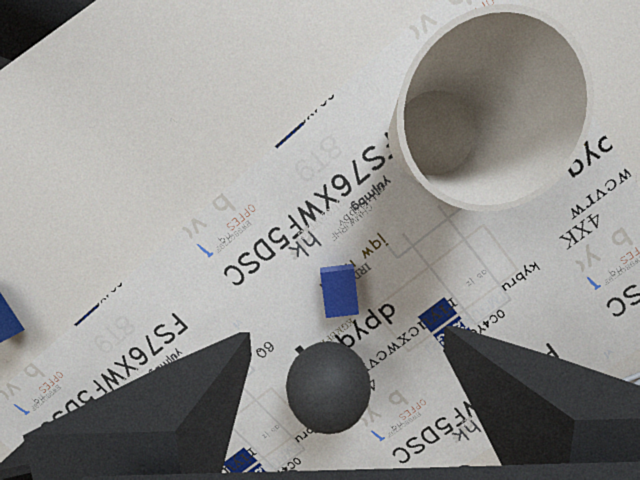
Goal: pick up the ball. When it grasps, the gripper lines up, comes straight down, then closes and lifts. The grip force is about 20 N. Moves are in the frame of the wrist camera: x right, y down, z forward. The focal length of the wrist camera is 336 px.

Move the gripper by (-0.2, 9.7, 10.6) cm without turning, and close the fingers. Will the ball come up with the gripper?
No.

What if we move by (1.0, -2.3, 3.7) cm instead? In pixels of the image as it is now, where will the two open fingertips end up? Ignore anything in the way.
(283, 280) and (437, 276)

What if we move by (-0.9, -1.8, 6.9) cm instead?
(259, 282) and (390, 278)

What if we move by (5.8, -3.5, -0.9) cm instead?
(390, 263) and (596, 257)

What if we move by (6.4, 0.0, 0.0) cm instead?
(400, 344) and (593, 338)
